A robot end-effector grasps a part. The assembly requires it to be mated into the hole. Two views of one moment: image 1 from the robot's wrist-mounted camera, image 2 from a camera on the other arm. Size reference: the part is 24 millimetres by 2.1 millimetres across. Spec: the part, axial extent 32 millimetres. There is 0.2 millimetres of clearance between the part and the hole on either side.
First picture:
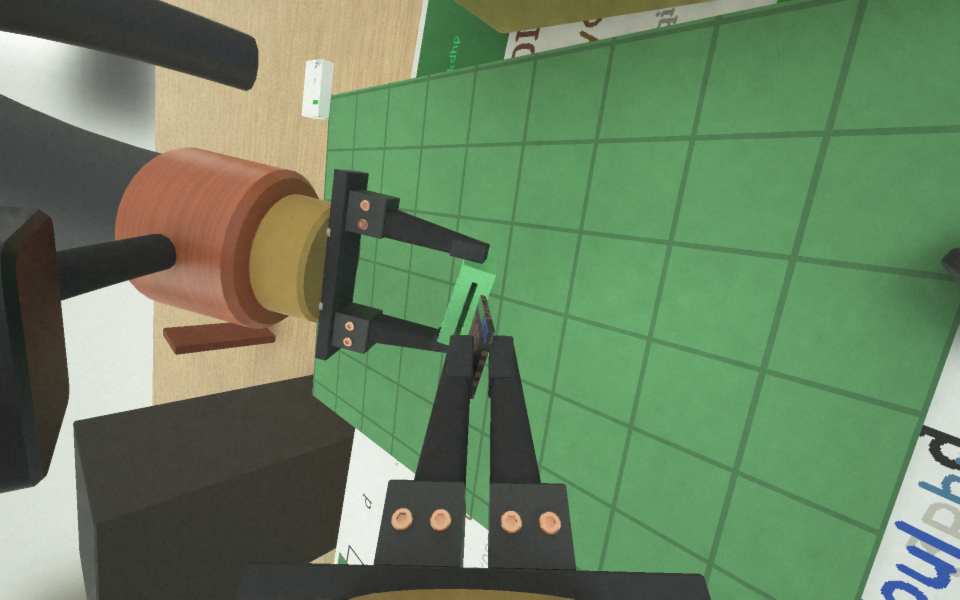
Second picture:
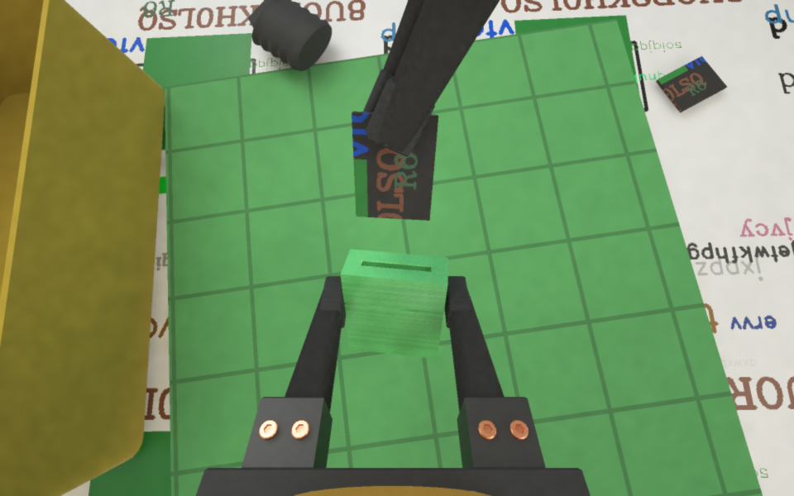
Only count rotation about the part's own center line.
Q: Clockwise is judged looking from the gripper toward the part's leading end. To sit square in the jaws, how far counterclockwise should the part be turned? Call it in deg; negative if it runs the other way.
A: 15
